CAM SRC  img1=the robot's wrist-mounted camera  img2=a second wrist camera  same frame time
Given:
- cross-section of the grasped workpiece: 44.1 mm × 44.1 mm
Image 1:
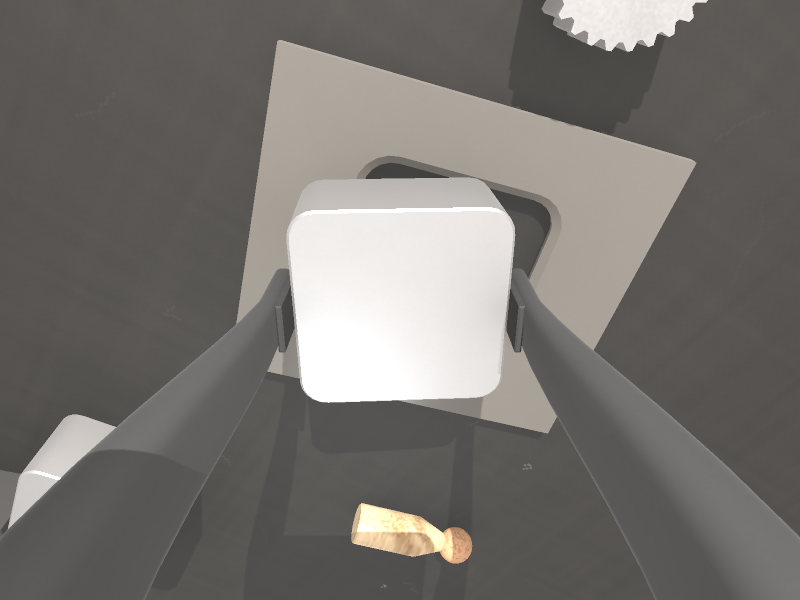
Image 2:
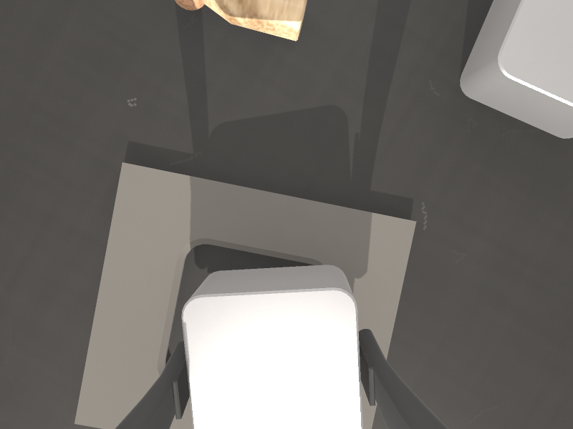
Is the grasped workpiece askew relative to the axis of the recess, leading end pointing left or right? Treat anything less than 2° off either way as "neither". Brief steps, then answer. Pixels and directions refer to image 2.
Leading end at (278, 336)
20 mm back along its center line: (274, 368)
If it were straight, that would be at (279, 362)
The difference has a component of 4.4 px left
At about 3.82 px/mm, that's 4.4 / 3.82 = 1.2 mm
Its rear end leans asin(1.2 / 20) = 3° that way, so its leading end points right
So: Right
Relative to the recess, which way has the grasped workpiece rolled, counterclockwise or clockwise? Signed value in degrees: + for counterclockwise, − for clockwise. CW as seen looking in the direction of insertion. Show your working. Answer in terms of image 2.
Across its leading end, its midline runs from (209, 339) to (347, 332)
Matched to the recess, that would run from (210, 322) to (346, 350)
So it's rolled about 15° counterclockwise
So: 15
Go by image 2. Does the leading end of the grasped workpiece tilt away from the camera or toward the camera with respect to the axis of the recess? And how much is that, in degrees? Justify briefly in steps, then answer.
Leading end at (278, 336)
20 mm back along its center line: (274, 368)
If it were straight, that would be at (279, 362)
The difference has a component of 6.3 px away from the camera
At about 3.75 px/mm, that's 6.3 / 3.75 = 1.7 mm
Its rear end leans asin(1.7 / 20) = 5° that way, so its leading end points toward the camera
So: Toward, 5°
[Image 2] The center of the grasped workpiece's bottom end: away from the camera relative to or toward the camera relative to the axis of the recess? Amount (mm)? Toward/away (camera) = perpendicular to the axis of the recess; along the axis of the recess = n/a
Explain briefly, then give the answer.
Image 2: leading end at (278, 336), recess at (245, 325)
Image 1: leading end at (396, 268), recess at (438, 270)
Let g be the gap along the axis, d the offset away from image 2's camera, and s the offset to the right in image 2
s ≈ 10.6 mm
In image 2 it looks 1.2 mm out along the axis: 0.32 g + 0.94 d - 0.12 s = 1.2
In image 1 it looks -1.4 mm out along the axis: 0.47 g - 0.85 d - 0.23 s = -1.4
Solving: g = 4.3 mm, d = 1.2 mm
So: Away, 1.2 mm
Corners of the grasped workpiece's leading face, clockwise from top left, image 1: (299, 181), (491, 178), (479, 342), (313, 347)
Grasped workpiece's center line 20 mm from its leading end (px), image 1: (401, 306)
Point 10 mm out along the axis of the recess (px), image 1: (439, 290)
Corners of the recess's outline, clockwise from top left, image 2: (187, 240), (331, 268), (302, 408), (160, 382)
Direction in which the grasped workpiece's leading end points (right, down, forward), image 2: [0.03, -0.13, 0.99]
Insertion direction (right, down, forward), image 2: [-0.03, -0.05, 1.00]
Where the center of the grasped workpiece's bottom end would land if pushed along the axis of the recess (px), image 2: (278, 331)
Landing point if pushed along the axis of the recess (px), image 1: (397, 260)
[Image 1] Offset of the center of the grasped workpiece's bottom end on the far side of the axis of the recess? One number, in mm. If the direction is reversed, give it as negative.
-3.1
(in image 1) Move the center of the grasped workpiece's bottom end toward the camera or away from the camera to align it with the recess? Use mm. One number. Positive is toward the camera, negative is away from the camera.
-3.1
